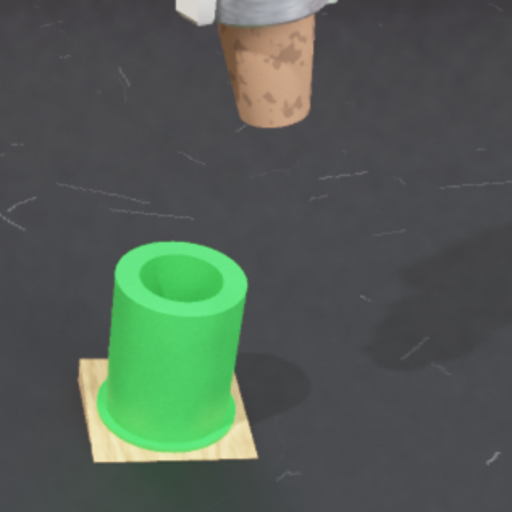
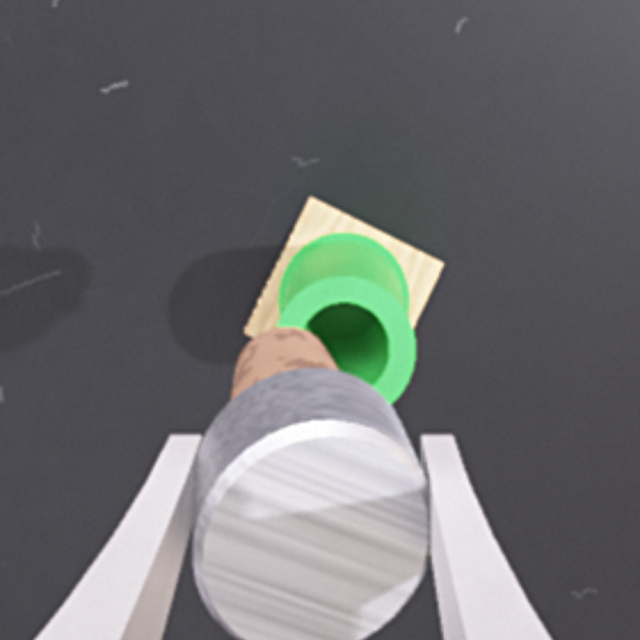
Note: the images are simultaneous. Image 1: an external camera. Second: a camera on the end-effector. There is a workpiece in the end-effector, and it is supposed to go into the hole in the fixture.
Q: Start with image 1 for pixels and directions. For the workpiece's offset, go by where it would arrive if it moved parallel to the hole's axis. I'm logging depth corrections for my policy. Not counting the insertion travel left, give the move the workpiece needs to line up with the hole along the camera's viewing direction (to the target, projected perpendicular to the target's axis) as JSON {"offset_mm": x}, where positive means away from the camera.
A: {"offset_mm": 2.9}
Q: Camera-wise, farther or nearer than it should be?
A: Nearer
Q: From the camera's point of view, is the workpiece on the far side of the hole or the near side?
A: The near side
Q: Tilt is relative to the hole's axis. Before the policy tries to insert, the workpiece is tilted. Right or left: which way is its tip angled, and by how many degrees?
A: Right, 13.0 degrees
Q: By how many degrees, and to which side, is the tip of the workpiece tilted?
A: 13.0° to the right
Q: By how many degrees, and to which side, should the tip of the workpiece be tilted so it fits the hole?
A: 13.0° to the left
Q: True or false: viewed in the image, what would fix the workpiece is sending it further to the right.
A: False
